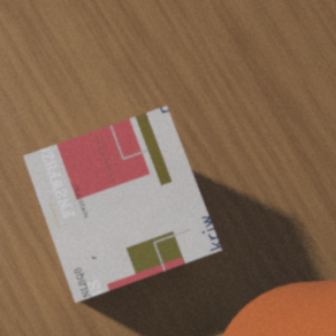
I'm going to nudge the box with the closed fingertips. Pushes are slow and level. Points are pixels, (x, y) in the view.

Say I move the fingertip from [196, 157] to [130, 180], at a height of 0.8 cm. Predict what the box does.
It slides, and turns counterclockwise by about 25° (seen from above).
